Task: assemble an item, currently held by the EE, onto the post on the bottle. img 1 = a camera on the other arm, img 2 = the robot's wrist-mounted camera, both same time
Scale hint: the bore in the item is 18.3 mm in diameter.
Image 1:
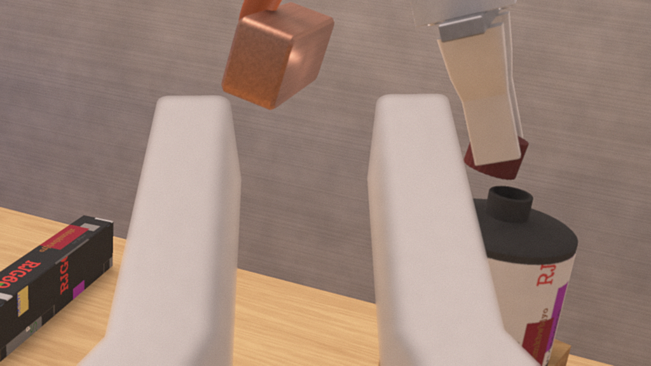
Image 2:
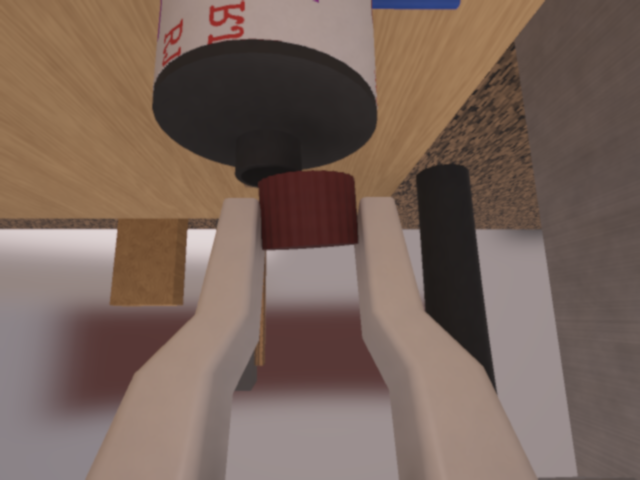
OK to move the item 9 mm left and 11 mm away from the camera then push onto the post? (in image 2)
No. Tilt the item's back end 4 deg left and 9 deg toward the camera, pivoting on its leading end. Then make that move, and push it straight on.

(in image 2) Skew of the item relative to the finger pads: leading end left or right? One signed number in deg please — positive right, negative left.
-3
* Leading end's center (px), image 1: (489, 168)
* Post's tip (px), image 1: (511, 193)
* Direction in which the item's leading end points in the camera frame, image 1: [-0.27, 0.91, 0.32]
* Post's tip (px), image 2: (268, 178)
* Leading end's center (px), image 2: (306, 182)
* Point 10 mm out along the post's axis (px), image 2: (268, 215)
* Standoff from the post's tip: 5 mm
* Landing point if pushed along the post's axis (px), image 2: (306, 161)
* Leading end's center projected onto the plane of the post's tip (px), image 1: (486, 180)
